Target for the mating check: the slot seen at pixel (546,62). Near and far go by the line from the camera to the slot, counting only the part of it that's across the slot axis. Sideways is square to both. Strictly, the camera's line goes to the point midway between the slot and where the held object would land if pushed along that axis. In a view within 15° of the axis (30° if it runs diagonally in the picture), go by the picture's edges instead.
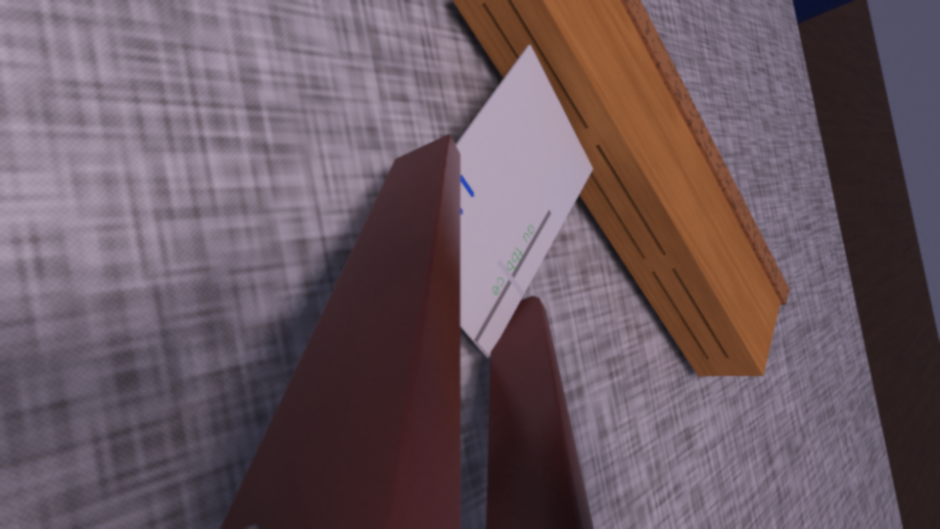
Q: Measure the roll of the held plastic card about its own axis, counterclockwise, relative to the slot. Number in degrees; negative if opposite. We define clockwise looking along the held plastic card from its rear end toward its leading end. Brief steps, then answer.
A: Across its leading end, its midline runs from (531, 48) to (590, 165)
Matched to the slot, that would run from (520, 52) to (601, 164)
So it's rolled about 11° clockwise
So: -11
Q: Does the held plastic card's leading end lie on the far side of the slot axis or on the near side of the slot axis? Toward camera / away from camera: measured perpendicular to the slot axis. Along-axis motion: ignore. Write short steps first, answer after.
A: Leading end at (563, 111), slot at (546, 62)
Gap along the axis ≈ 3.4 mm
Pushed straight in, it lands at (566, 106)
Its miss has a component of 20.8 px to the far side
Scale that way ≈ 2.43 px/mm
Offset = 20.8 / 2.43 = 8.6 mm
So: far side
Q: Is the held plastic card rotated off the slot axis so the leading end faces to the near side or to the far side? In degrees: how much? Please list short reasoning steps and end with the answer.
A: If it were straight, the held plastic card would be seen about 38° from end-on
It's seen about 46° from end-on
Its rear end leans 46 - 38 = 8° to the far side, so its leading end points to the near side
So: near side, 8°
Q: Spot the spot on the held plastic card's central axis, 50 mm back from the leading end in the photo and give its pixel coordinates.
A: (499, 213)
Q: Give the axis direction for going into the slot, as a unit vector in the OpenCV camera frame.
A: [0.47, -0.67, 0.57]
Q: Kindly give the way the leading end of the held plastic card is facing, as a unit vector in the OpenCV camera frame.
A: [0.47, -0.76, 0.45]
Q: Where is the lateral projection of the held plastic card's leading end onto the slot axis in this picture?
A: (542, 67)
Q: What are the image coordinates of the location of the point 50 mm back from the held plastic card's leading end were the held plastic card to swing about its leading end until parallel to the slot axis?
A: (500, 198)
